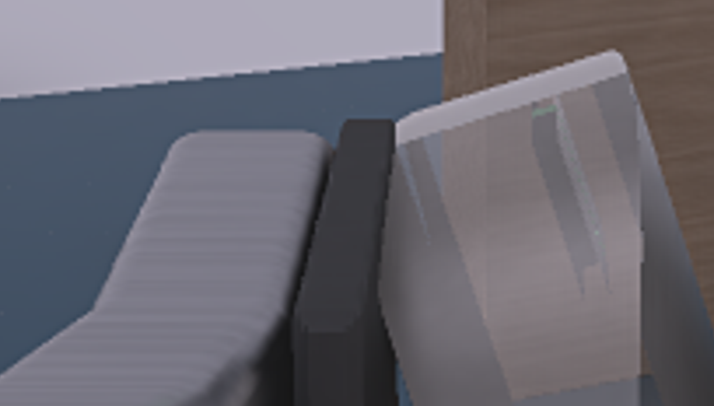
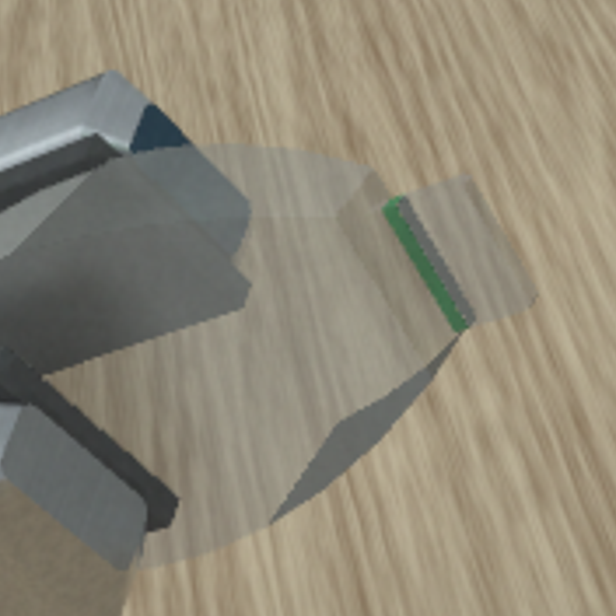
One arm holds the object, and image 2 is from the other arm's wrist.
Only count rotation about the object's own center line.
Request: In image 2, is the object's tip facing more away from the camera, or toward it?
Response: Toward
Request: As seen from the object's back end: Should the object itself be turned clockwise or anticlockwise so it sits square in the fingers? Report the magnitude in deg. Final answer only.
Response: 18° clockwise
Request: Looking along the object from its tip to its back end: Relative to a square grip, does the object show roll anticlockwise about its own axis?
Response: No
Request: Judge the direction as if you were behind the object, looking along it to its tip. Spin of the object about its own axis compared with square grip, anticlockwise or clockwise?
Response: Anticlockwise
